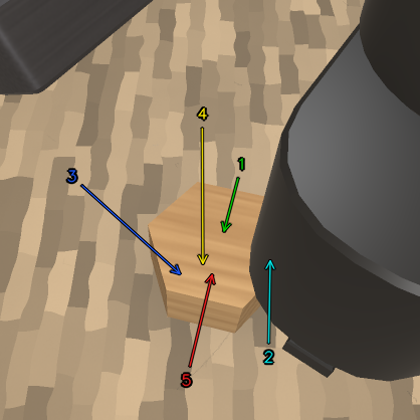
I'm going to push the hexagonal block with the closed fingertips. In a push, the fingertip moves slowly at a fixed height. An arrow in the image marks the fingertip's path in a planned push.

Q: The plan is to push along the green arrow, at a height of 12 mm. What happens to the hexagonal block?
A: It slides along with almost no turn.

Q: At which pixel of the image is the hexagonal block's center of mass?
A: [216, 257]

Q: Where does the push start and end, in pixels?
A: From [238, 178] to [224, 231]
